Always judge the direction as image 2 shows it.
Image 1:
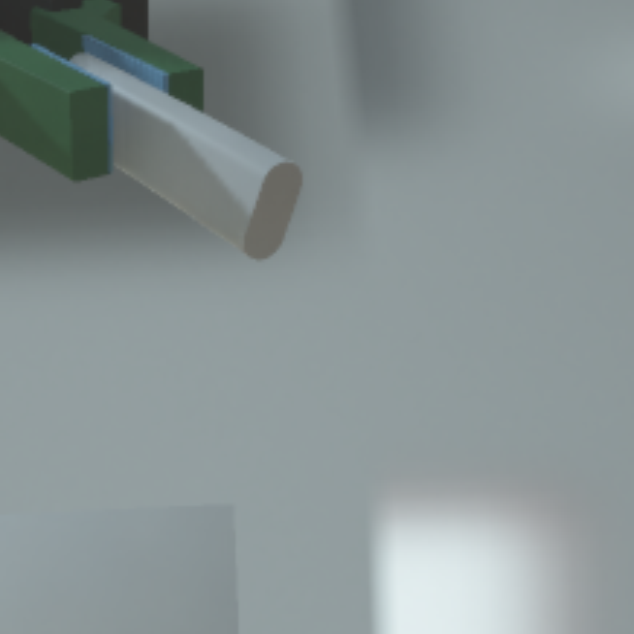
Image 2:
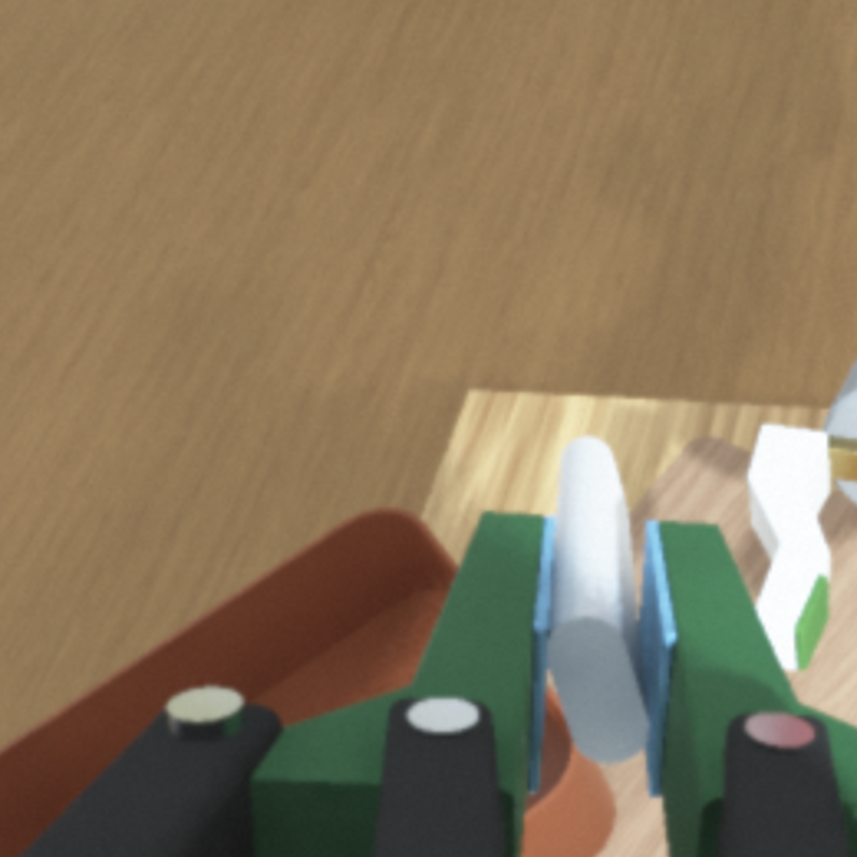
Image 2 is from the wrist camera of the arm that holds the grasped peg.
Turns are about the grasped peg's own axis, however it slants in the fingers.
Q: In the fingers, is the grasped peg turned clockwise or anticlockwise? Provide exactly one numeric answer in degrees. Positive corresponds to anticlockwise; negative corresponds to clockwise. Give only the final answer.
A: +19

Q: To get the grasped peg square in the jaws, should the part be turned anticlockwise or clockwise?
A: Clockwise
